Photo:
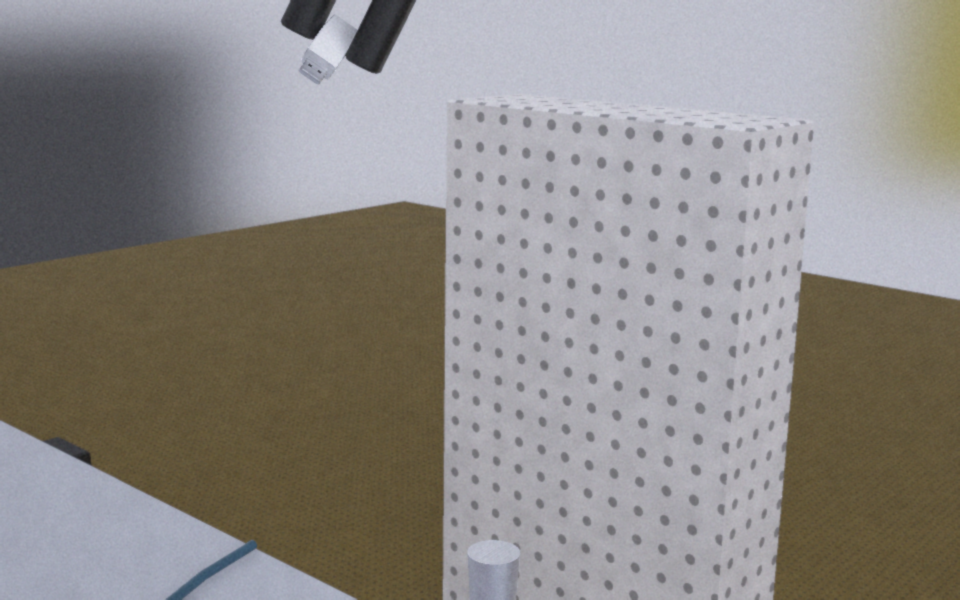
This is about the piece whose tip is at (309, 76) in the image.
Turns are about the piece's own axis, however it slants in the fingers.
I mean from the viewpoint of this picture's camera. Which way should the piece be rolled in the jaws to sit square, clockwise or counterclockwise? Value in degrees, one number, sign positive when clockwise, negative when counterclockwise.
-11
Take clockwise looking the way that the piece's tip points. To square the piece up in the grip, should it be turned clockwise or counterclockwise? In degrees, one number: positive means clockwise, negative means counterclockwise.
+11
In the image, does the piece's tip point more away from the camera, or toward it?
Toward
